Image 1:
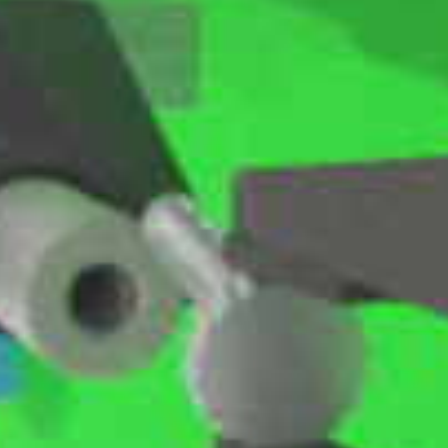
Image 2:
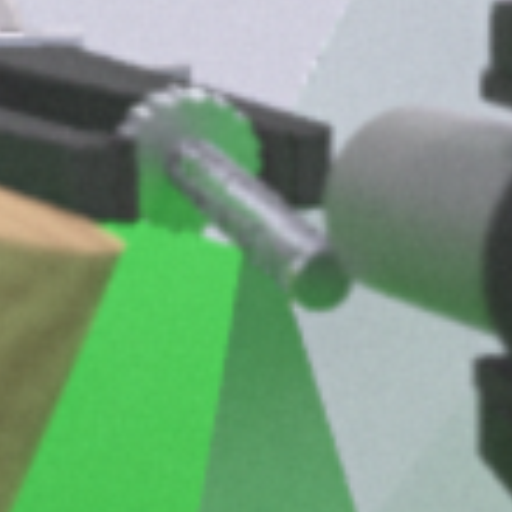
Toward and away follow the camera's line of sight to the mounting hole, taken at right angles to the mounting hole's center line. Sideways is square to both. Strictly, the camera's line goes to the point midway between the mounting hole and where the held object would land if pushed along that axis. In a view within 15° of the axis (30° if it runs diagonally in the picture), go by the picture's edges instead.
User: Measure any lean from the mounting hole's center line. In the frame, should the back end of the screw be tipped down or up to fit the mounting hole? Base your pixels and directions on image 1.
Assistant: up
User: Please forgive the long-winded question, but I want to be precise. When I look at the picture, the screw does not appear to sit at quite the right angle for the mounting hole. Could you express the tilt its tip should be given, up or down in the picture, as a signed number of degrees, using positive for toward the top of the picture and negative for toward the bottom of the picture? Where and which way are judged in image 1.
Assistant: -9°
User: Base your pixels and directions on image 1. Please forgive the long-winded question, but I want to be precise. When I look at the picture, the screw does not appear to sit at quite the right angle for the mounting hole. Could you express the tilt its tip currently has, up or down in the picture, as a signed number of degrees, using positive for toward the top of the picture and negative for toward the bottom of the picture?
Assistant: +9°
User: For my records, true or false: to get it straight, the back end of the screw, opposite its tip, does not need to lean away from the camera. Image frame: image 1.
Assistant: False
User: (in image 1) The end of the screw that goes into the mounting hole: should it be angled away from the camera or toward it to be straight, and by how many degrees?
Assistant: Toward the camera, 2°
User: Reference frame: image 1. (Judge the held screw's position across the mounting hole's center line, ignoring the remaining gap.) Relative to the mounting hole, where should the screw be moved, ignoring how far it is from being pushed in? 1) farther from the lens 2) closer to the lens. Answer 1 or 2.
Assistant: 2
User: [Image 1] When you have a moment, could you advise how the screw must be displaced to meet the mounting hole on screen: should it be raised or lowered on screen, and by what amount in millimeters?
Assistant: Lowered, 8.1 mm
